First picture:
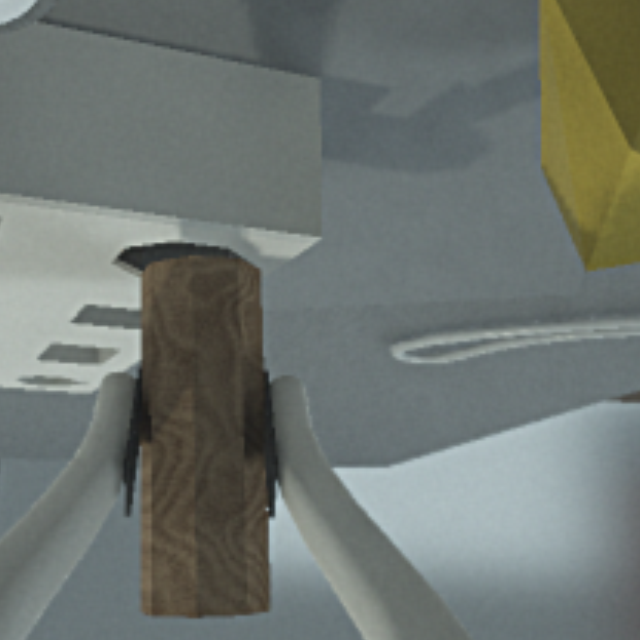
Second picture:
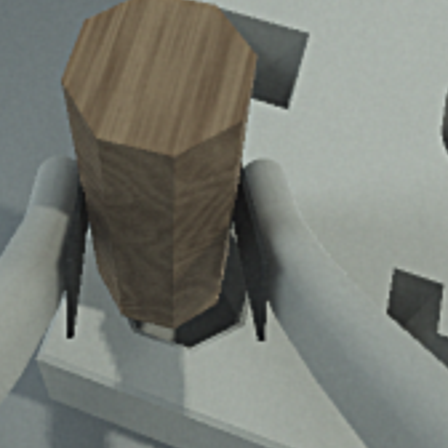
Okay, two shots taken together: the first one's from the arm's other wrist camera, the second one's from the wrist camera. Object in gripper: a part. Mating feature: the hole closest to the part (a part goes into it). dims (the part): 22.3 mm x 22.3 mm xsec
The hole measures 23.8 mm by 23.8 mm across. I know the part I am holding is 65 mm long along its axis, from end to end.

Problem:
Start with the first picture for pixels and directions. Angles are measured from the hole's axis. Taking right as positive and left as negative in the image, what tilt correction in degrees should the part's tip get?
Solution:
2.2°
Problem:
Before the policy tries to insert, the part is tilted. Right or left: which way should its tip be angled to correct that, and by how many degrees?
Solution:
Right, 2.2 degrees
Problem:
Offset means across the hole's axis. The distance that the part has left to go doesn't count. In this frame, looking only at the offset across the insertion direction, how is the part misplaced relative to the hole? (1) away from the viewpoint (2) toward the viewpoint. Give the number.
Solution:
1
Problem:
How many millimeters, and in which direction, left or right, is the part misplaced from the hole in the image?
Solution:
4 mm, right
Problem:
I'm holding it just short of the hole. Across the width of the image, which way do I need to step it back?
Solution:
To the left.
